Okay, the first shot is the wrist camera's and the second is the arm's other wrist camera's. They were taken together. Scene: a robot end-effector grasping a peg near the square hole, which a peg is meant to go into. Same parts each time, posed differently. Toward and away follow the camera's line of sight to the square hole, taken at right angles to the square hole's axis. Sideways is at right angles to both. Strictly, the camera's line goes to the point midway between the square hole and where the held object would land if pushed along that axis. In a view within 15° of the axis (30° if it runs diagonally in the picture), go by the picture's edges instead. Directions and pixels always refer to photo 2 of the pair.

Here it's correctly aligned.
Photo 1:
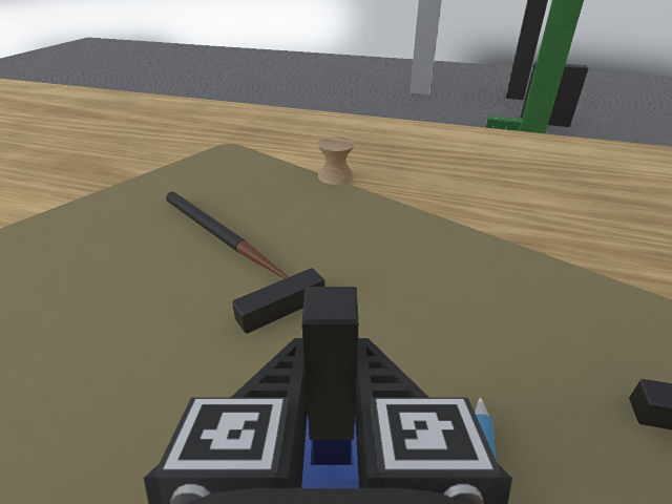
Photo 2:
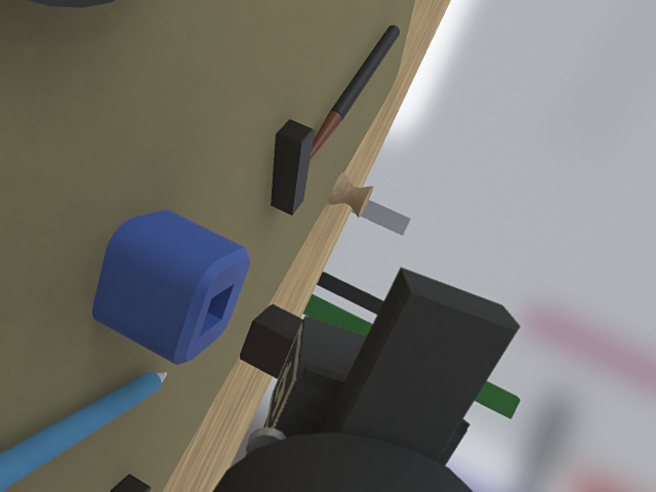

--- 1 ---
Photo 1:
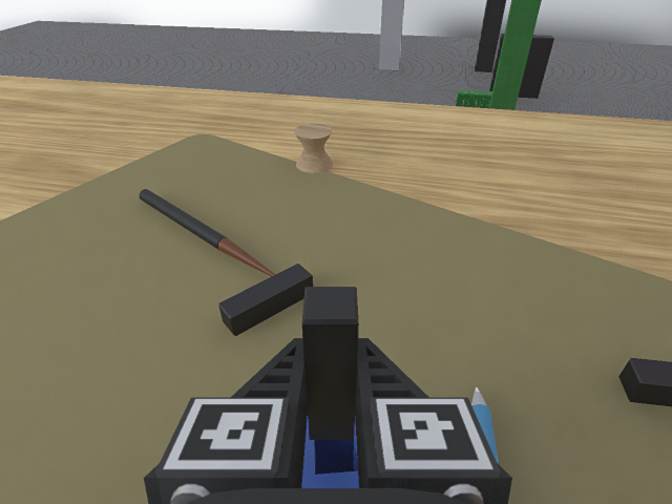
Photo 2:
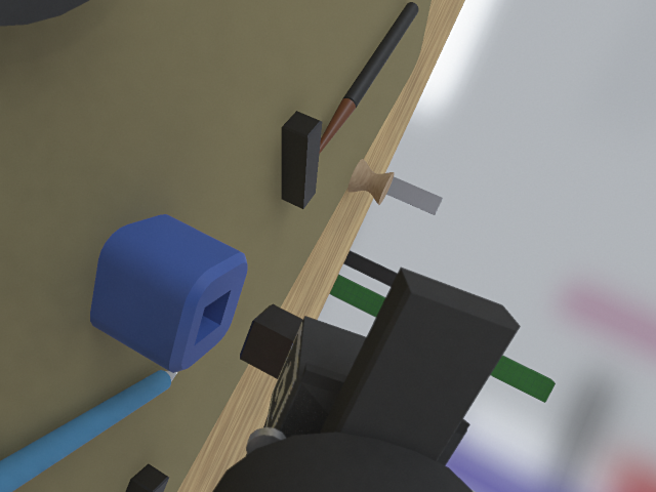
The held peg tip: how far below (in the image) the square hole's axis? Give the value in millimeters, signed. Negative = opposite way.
-2

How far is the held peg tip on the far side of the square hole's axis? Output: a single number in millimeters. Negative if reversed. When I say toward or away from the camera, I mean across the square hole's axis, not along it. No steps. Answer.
2

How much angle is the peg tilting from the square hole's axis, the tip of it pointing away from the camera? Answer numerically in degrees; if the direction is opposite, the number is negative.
-2.5

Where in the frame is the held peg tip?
(254, 329)

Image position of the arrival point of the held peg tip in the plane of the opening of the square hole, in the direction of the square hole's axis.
(219, 310)

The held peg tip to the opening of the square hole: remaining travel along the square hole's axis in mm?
10 mm

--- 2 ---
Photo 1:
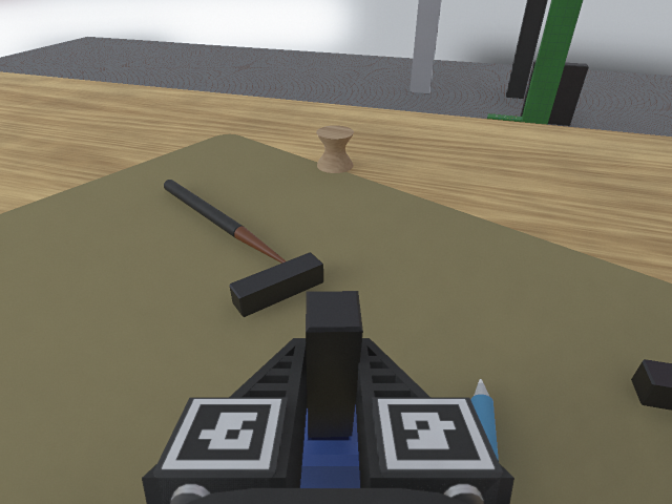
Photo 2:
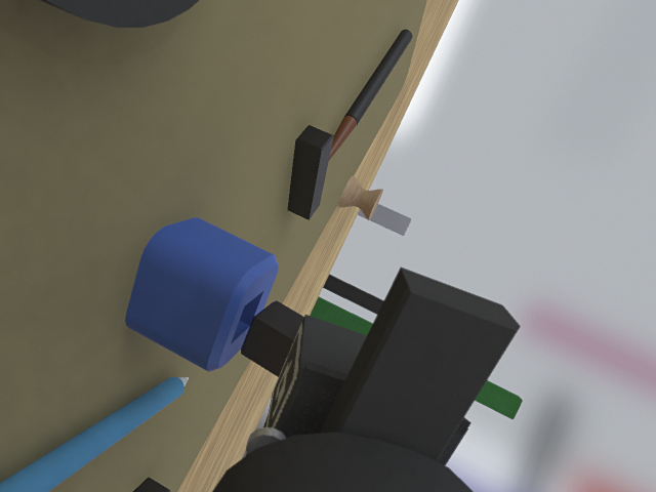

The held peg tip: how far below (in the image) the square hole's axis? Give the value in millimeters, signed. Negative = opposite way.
1

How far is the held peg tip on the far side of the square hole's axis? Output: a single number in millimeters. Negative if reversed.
-1

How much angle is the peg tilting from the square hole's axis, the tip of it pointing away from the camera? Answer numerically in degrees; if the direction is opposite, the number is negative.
2.2

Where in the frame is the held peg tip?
(257, 325)

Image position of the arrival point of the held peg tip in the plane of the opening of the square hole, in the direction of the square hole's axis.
(245, 318)

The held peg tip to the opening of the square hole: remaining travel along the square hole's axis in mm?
3 mm

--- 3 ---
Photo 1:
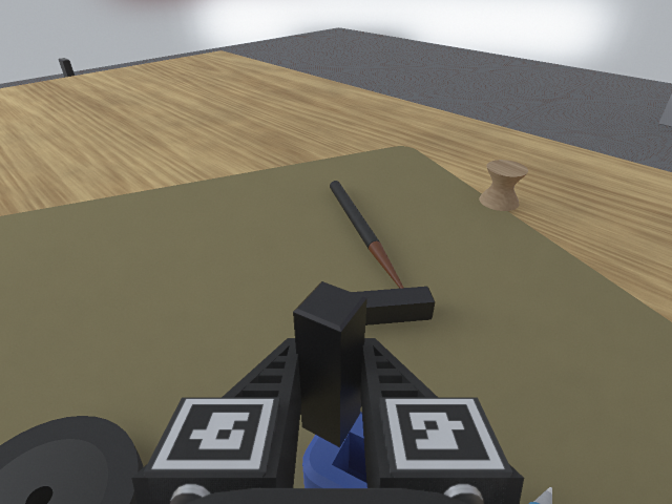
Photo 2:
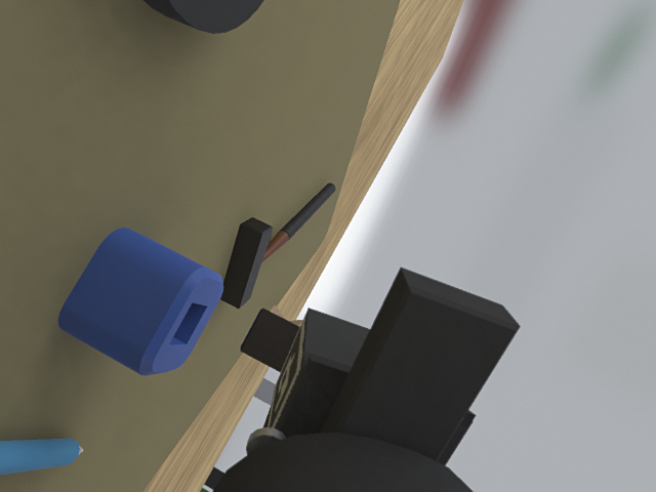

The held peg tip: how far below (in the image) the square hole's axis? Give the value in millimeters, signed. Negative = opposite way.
-6

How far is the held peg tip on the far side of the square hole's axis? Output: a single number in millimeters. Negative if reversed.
-4

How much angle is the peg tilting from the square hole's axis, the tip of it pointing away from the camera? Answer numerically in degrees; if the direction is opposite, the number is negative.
0.0

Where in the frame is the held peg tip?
(254, 329)

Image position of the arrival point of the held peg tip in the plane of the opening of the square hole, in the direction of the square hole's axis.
(197, 299)

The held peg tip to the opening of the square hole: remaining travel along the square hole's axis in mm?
17 mm

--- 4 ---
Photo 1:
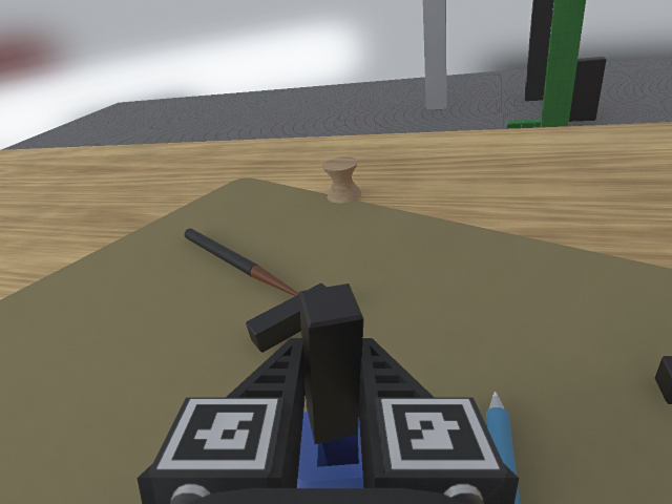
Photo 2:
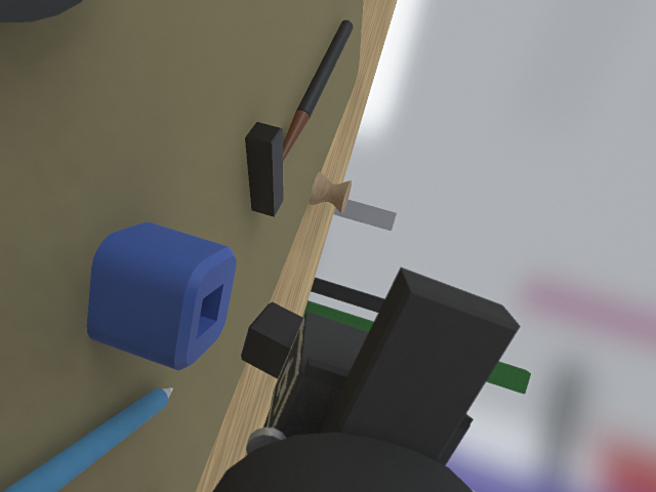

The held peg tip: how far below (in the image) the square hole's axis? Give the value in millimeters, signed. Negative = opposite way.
1

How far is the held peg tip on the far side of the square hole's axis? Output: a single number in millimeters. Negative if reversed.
-1

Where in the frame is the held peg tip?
(254, 329)

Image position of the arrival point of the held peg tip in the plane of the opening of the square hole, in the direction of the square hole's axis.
(207, 313)

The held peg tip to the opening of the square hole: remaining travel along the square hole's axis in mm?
13 mm

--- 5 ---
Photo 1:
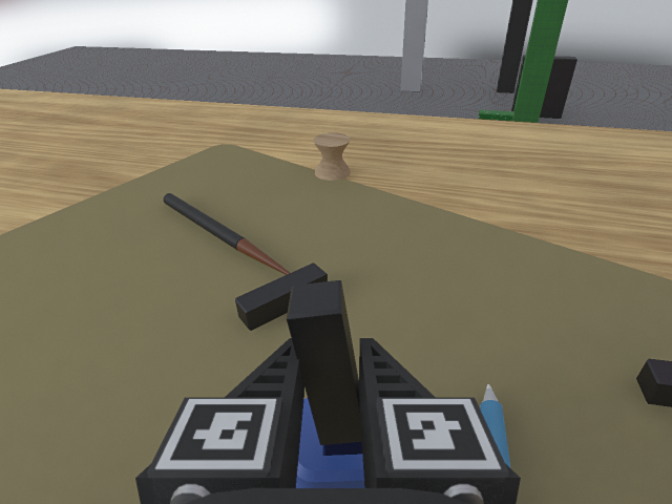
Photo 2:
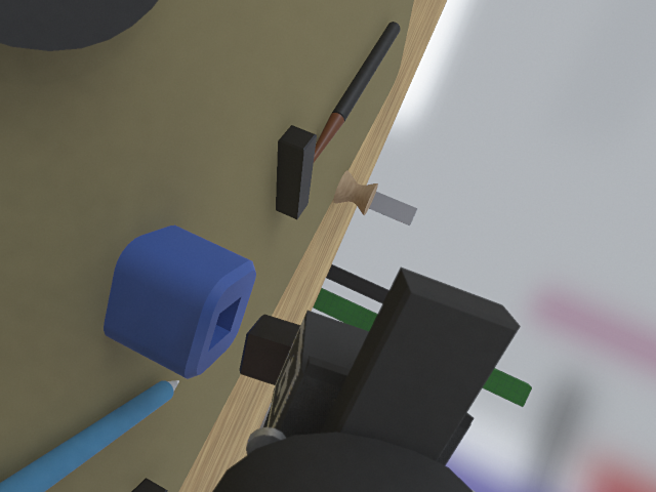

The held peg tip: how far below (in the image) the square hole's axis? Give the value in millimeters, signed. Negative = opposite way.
1

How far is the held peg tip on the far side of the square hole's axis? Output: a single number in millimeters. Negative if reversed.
-2

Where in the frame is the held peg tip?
(250, 342)

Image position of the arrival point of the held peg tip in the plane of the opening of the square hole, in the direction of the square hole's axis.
(220, 327)

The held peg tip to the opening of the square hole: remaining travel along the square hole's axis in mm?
9 mm
